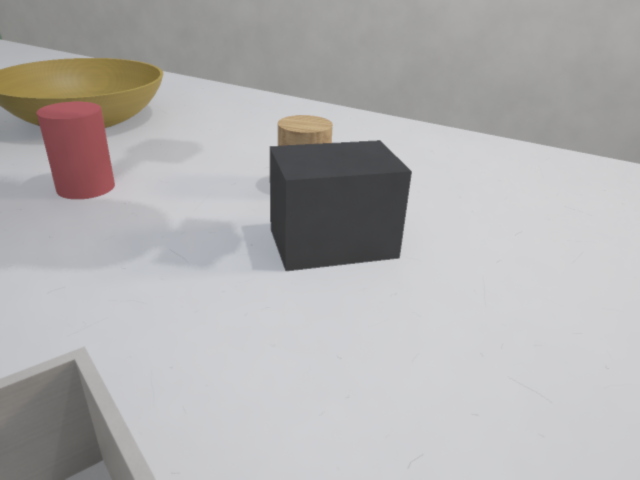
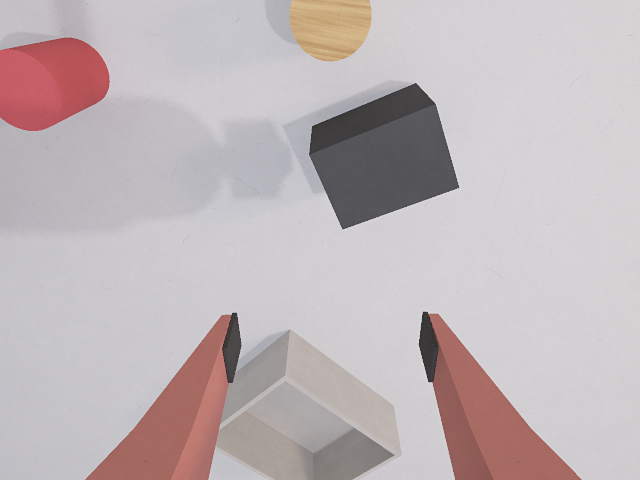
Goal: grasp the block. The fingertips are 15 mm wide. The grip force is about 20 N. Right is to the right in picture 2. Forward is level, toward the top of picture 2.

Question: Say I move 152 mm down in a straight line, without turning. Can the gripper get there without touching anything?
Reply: No.
